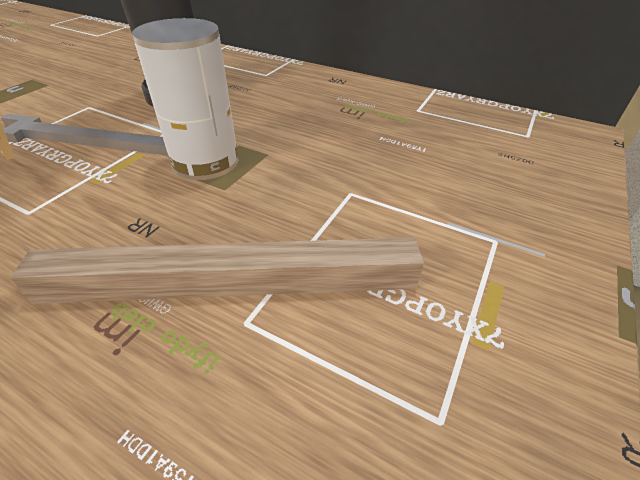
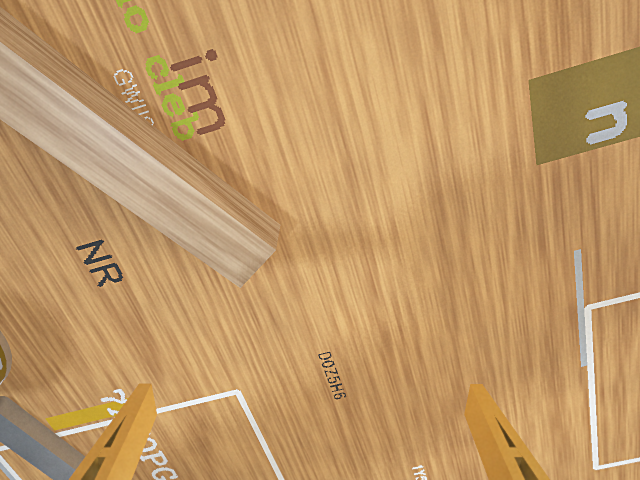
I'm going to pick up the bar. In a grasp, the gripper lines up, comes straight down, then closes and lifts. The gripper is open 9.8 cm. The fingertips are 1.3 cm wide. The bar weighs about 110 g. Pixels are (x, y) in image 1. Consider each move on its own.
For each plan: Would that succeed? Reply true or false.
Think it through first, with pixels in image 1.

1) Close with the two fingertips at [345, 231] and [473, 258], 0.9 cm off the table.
Way in: clear.
Between the pads: nothing. They close 0.4 cm to the side of it.
Answer: false

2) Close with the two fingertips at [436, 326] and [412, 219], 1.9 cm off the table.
Way in: clear.
The fingers overlap it by 0.8 cm from their tips.
Width at the pads: 2.4 cm
Once gripped, the pads press on it head-on.
Weight: about 110 g
Center of mass: [228, 269], 13.2 cm horizontally from the middle of where it's gripped
The pads can hold that.
Answer: true

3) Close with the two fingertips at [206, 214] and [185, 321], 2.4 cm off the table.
Way in: clear.
The fingers overlap it by 0.3 cm from their tips.
Width at the pads: 2.4 cm
Once gripped, the pads press on it head-on.
Weight: about 110 g
Center of mass: [228, 269], 1.9 cm horizontally from the middle of where it's gripped
The pads can hold that.
Answer: true
